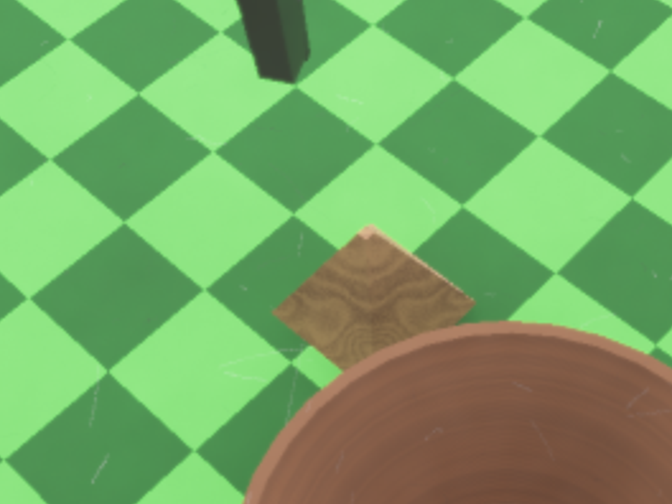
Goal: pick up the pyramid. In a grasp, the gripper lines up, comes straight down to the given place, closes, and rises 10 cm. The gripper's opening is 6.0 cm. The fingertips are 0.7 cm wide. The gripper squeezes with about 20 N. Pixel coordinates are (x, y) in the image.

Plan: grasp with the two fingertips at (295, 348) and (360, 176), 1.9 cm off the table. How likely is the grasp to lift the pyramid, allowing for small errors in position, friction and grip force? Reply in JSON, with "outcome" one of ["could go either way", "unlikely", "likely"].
{"outcome": "unlikely"}
